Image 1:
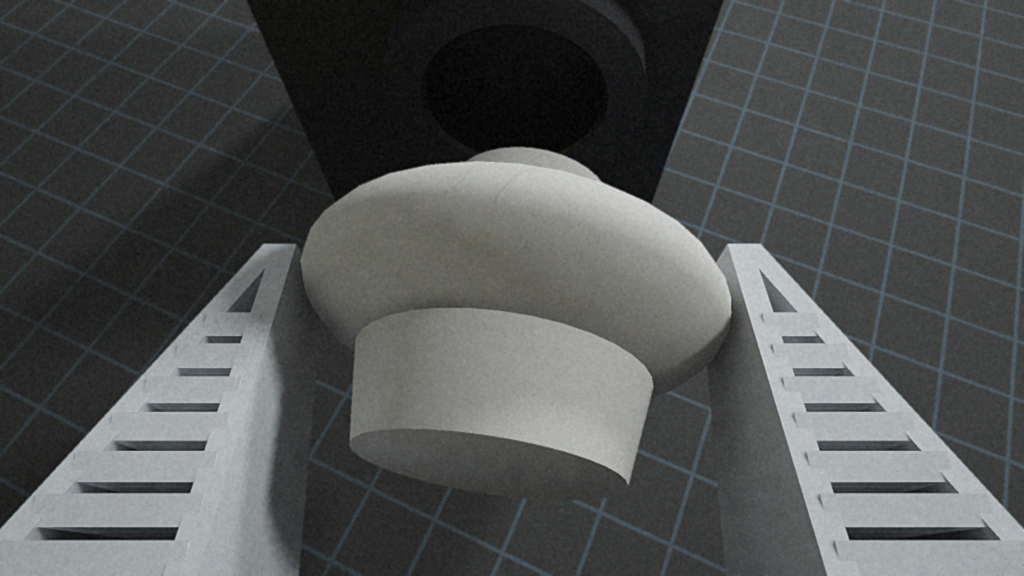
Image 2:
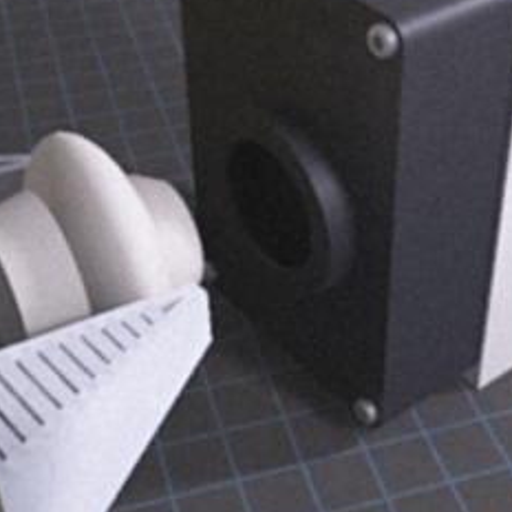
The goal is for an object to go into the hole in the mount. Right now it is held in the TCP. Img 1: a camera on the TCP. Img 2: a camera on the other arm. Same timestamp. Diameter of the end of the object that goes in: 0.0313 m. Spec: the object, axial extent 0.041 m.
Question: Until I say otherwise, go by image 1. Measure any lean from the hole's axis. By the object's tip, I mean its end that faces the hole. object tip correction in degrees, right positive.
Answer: -5

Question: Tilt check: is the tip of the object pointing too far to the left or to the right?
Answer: right

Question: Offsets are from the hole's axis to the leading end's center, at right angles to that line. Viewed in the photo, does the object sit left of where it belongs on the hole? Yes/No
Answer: No

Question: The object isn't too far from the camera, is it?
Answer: No, it isn't.

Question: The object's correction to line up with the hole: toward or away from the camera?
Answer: Away

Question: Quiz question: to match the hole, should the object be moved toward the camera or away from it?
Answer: Away from it
